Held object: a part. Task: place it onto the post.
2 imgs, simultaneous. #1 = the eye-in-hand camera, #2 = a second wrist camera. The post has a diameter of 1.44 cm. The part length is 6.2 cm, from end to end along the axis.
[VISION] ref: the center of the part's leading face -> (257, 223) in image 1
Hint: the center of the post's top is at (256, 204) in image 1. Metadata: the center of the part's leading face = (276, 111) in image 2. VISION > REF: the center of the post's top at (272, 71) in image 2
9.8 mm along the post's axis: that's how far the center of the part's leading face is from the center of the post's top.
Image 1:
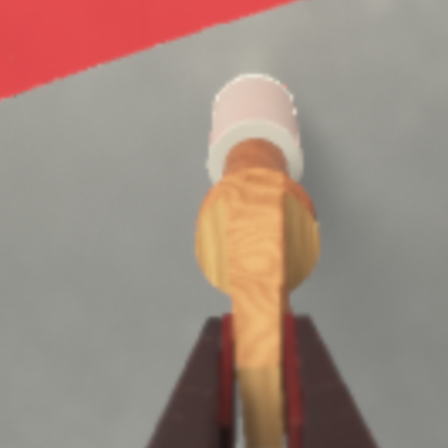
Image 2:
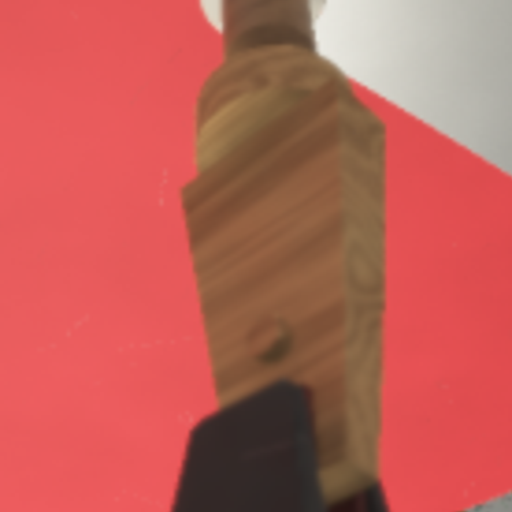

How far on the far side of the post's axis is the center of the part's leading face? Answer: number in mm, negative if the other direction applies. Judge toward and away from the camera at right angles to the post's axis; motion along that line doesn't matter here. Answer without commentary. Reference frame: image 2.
0
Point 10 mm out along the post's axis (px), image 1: (257, 224)
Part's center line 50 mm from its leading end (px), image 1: (260, 363)
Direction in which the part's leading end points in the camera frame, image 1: [0.02, -0.49, 0.87]
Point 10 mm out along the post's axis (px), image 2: (276, 112)
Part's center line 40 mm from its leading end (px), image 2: (295, 329)
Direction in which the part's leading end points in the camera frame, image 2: [0.05, -0.71, 0.71]
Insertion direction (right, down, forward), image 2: [0.05, -0.71, 0.71]
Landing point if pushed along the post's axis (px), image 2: (272, 71)
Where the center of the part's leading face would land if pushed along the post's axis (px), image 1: (256, 204)

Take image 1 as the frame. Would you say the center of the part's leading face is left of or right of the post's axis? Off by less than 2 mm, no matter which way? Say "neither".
neither

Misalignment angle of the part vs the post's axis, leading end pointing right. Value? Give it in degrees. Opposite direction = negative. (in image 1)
0

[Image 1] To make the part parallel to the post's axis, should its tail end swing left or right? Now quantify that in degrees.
0°
